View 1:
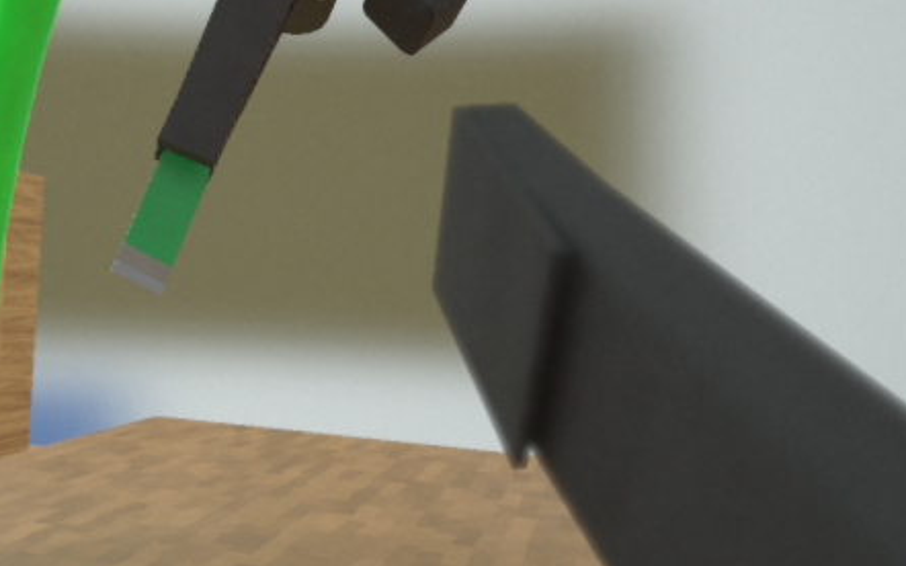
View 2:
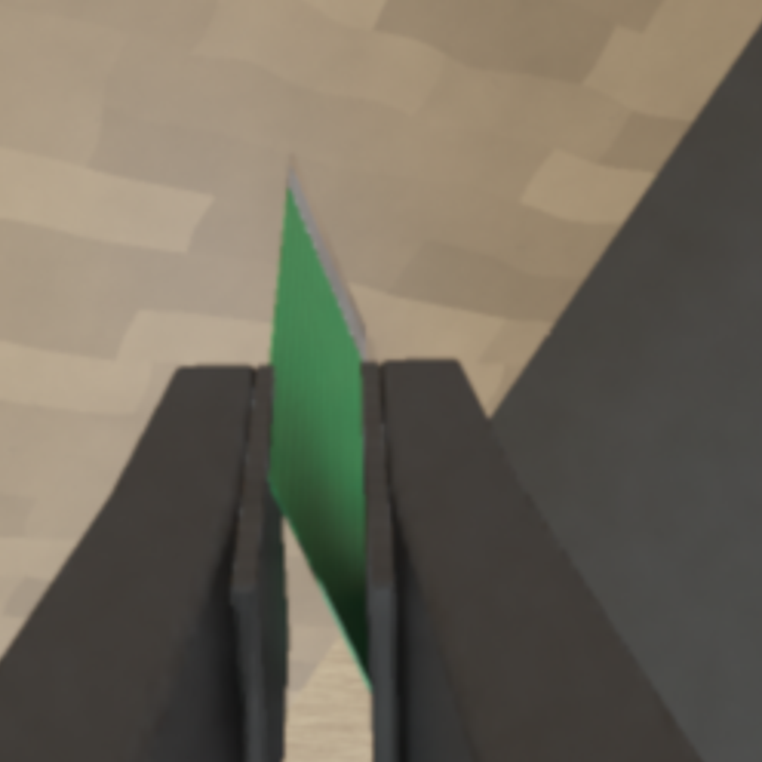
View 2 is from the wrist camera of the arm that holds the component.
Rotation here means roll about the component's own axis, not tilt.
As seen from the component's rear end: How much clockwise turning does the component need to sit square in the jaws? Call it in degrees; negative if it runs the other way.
20
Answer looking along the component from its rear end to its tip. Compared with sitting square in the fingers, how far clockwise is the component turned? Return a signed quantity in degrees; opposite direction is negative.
-20
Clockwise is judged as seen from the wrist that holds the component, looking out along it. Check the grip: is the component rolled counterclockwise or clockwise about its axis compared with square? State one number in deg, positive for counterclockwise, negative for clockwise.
20
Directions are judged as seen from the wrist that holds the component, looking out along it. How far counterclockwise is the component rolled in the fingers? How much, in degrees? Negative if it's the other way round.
20
